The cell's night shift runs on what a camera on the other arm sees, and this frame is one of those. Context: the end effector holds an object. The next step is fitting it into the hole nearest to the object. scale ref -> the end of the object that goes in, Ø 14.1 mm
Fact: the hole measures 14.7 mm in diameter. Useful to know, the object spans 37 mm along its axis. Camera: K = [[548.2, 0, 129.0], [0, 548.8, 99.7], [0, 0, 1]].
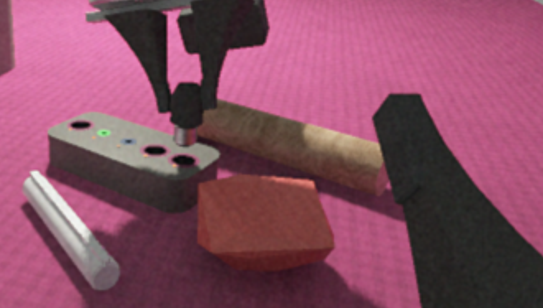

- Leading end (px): (184, 144)
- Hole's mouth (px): (183, 160)
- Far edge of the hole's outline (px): (183, 154)
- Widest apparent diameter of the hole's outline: 24 px
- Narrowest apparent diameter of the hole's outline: 11 px
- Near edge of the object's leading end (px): (184, 147)
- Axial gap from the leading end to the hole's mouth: 10.7 mm
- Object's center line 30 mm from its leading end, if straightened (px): (187, 96)
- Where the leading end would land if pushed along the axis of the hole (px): (183, 160)
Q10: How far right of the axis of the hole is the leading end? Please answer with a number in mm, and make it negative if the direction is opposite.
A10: +0.1
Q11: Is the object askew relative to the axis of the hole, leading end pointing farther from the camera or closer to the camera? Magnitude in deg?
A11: Closer, 3 deg
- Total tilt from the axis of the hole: 3 deg
